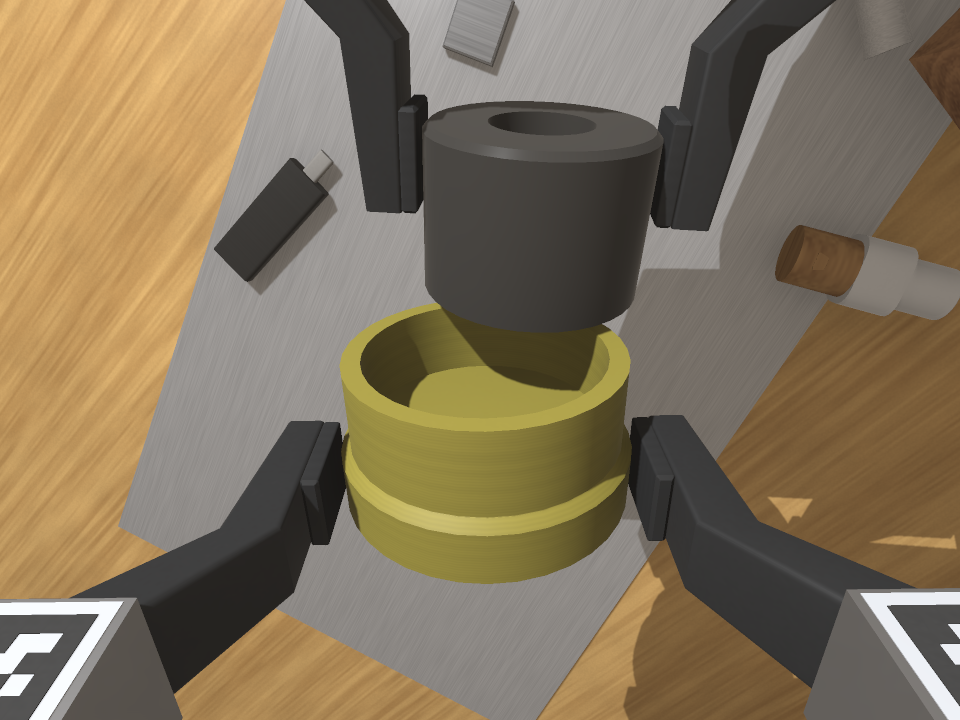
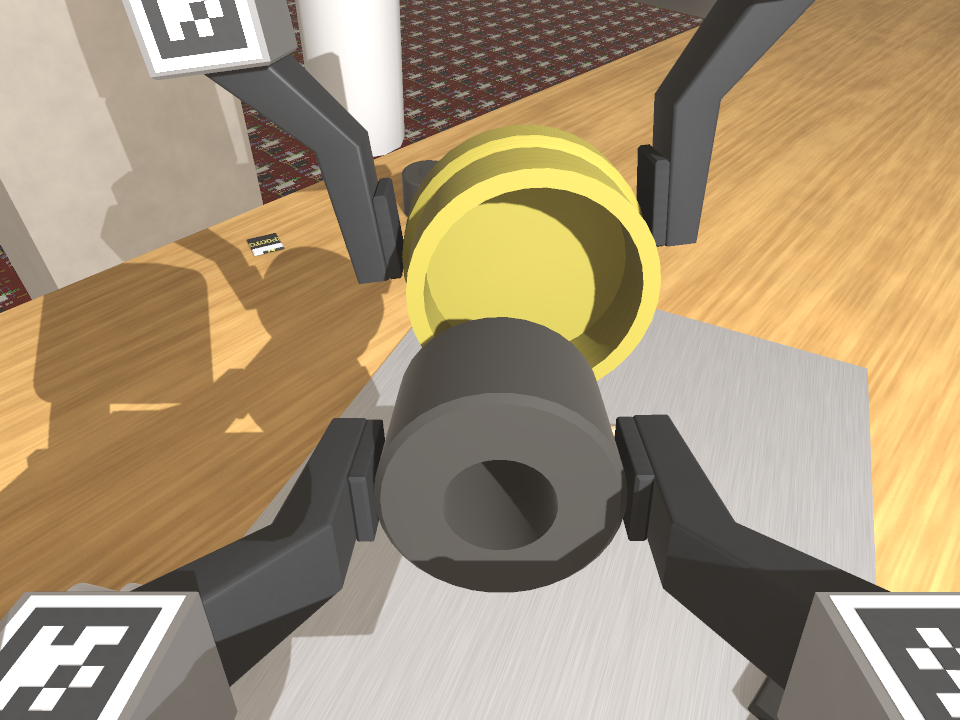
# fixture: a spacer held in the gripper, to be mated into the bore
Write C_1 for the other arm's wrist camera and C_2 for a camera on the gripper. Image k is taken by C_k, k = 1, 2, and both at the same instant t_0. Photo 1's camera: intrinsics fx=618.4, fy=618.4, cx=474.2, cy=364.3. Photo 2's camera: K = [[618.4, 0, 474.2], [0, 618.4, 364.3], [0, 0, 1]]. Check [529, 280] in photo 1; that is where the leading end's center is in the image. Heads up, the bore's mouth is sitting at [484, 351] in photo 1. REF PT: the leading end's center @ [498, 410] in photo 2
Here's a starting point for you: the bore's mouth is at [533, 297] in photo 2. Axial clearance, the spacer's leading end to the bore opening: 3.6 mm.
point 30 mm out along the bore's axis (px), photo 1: [480, 126]
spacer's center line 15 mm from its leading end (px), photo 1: [536, 190]
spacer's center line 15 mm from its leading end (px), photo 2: [499, 462]
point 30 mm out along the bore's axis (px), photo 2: [562, 409]
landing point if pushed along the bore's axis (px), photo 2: [497, 397]
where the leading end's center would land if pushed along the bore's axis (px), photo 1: [528, 300]
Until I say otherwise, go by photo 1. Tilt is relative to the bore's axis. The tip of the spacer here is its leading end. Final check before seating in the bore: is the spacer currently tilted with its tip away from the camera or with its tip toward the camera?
It is tilted with its tip 5° away from the camera.
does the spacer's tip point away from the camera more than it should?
yes
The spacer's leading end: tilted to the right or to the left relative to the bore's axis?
left
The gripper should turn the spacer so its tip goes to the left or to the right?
So the tip goes to the right.
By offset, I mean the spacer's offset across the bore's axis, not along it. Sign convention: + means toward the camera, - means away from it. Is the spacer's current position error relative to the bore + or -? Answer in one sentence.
The error is -.
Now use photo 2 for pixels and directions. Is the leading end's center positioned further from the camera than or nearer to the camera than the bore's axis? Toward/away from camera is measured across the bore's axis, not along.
further
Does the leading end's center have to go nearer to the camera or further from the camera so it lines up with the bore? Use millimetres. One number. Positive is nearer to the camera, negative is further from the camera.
18.3
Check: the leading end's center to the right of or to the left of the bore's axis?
left
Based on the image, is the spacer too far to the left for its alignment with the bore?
Yes
